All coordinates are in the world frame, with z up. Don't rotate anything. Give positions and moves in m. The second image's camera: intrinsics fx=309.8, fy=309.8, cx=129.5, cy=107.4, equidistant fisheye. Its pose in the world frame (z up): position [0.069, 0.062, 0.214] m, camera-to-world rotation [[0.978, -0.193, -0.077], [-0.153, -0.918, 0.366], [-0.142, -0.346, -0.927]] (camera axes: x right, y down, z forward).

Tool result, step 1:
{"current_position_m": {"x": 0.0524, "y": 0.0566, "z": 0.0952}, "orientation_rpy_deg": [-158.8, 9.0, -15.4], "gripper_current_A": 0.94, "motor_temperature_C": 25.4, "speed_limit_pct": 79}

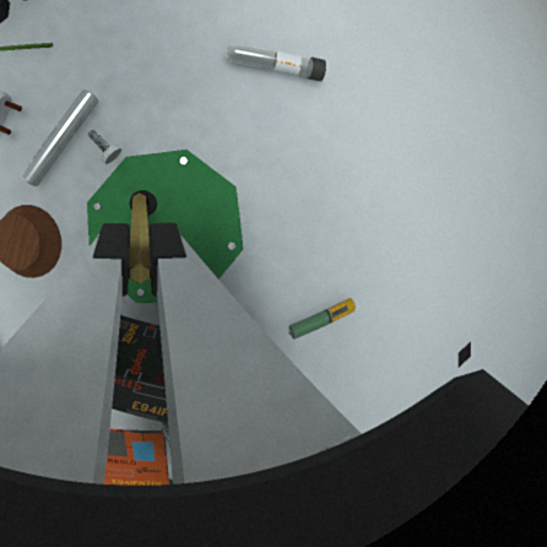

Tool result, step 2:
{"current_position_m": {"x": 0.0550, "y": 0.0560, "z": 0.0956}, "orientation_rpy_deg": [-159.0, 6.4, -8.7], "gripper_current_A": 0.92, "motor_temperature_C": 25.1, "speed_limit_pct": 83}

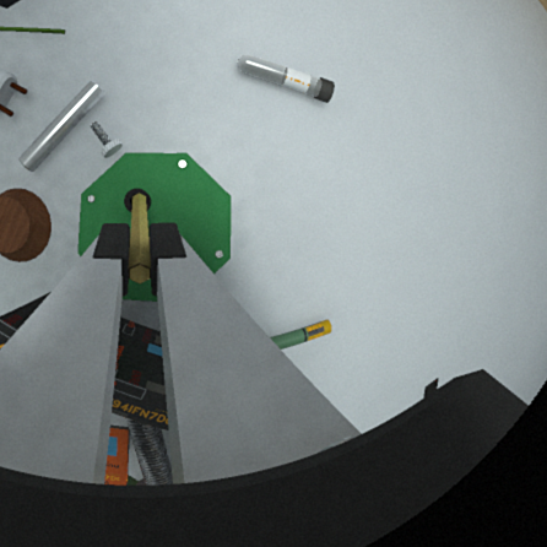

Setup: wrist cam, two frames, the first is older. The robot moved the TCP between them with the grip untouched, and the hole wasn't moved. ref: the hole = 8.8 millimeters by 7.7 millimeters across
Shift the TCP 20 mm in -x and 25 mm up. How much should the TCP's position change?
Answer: {"x": -0.0200, "y": 0.0000, "z": 0.0250}
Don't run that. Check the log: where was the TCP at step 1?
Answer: {"x": 0.0524, "y": 0.0566, "z": 0.0952}
